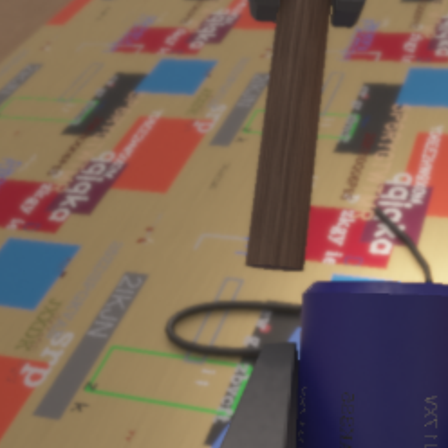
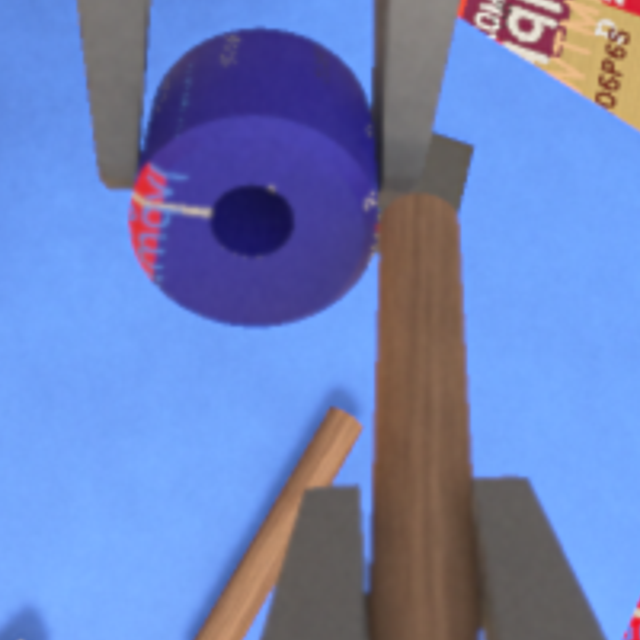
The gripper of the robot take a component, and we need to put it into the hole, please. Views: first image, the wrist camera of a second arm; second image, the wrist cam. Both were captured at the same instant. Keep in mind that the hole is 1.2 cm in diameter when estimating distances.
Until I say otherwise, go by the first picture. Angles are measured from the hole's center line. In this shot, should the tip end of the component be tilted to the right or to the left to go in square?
It should be tilted to the right.

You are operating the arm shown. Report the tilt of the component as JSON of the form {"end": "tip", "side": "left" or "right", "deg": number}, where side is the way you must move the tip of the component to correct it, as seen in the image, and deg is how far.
{"end": "tip", "side": "right", "deg": 3}

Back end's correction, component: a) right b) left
b

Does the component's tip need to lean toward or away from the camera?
It needs to lean away from the camera.

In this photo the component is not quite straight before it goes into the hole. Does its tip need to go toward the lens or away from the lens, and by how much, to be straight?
Away from the lens, 2°

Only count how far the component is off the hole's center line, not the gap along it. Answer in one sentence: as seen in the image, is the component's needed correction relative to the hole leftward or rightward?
Its needed correction is rightward.

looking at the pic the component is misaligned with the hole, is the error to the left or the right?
to the left

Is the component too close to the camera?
Yes.
